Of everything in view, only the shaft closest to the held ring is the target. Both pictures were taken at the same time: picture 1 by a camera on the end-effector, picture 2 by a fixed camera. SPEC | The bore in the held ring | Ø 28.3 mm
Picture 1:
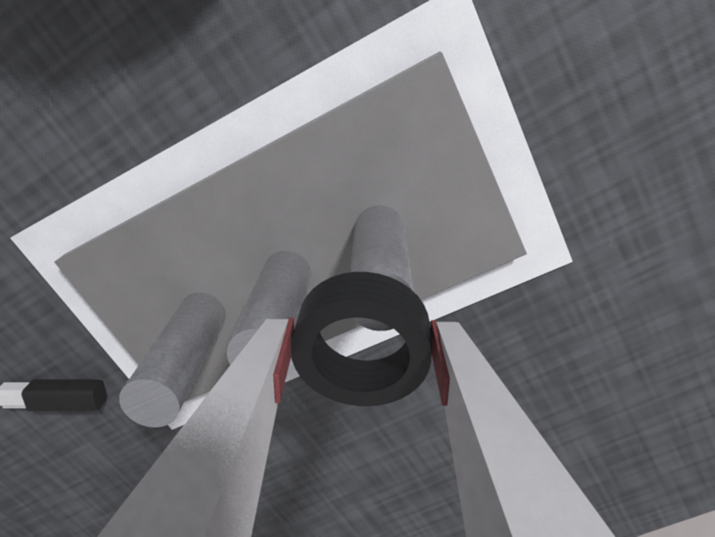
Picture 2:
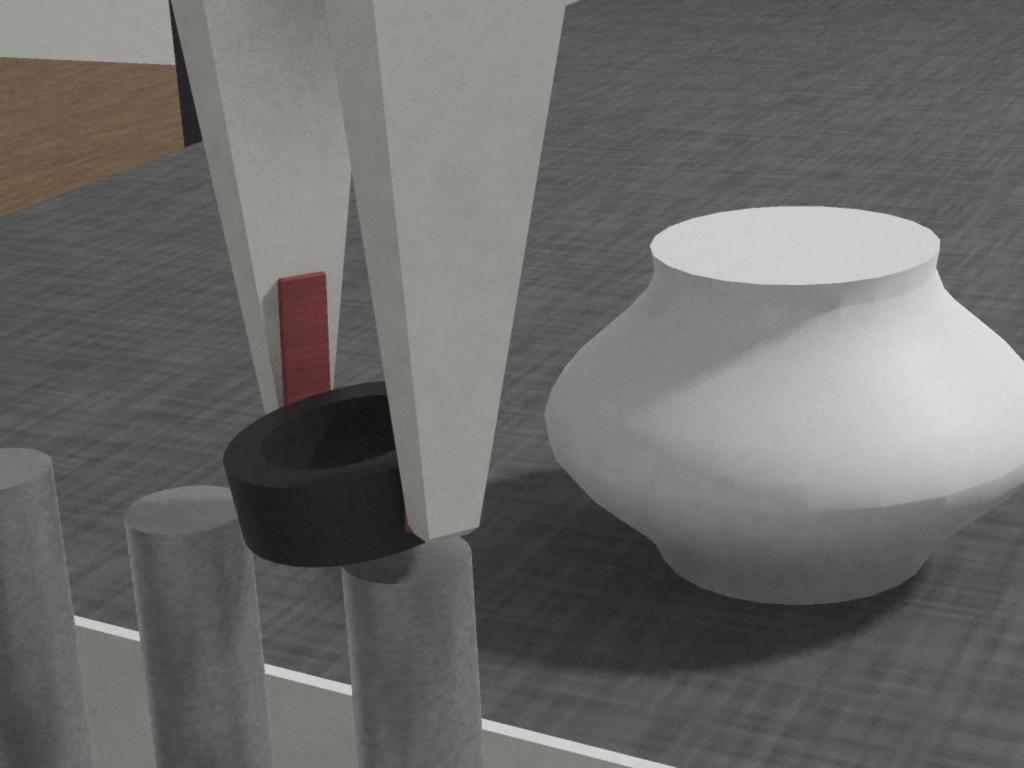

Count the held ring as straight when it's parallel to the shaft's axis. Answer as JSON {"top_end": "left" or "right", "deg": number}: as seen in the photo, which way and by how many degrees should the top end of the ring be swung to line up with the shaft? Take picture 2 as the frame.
{"top_end": "right", "deg": 8}

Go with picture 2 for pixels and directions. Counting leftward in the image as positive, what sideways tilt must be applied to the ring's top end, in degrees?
-8°

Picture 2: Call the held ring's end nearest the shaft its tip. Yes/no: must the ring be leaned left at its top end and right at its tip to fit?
no

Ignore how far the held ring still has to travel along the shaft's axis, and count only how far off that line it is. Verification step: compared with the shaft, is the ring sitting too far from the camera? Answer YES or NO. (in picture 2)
YES

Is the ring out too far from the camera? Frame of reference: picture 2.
Yes

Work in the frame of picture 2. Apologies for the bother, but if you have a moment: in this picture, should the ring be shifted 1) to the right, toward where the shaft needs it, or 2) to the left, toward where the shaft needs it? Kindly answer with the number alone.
1

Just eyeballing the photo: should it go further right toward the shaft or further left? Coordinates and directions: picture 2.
It should go further right.
